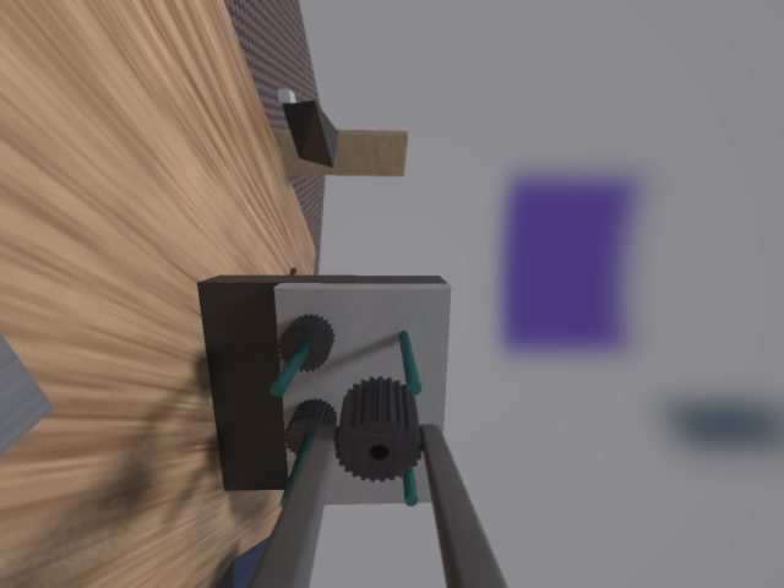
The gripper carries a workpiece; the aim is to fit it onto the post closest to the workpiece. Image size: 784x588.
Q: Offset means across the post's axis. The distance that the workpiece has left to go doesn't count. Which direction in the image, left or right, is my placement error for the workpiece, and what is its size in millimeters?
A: Left, 11.9 mm
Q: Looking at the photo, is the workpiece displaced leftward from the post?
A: Yes
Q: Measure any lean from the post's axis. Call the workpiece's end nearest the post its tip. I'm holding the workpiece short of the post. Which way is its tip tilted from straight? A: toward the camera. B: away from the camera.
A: A
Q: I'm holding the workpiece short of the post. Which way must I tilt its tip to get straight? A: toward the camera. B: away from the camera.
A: B
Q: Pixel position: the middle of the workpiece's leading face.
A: (379, 406)
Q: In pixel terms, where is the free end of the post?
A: (414, 388)
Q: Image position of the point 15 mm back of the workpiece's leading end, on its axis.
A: (379, 446)
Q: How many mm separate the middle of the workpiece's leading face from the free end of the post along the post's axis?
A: 9.0 mm
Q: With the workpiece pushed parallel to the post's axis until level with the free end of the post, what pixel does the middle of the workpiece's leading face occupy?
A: (379, 390)
